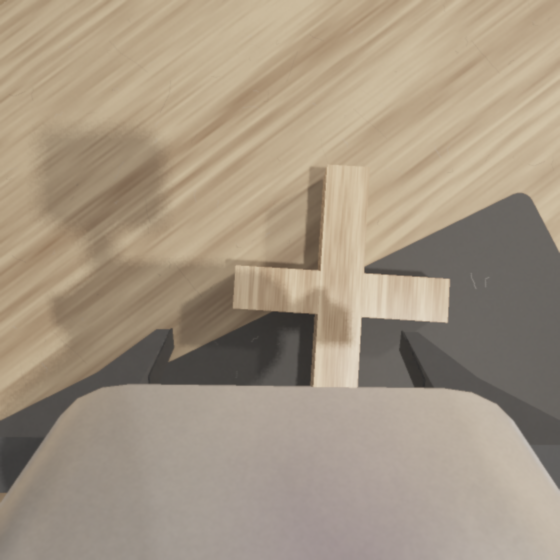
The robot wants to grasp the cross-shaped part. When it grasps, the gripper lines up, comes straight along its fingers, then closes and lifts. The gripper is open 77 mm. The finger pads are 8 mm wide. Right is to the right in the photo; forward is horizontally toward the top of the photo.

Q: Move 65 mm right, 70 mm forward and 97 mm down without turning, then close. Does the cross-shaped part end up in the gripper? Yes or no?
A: No
